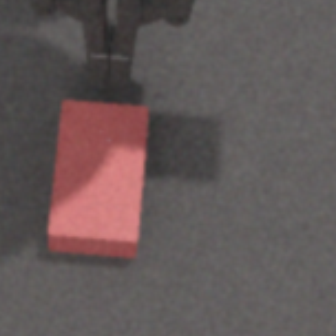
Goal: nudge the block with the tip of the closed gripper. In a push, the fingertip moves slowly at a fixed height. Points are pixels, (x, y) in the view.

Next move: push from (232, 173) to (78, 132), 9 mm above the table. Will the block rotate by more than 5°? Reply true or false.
true
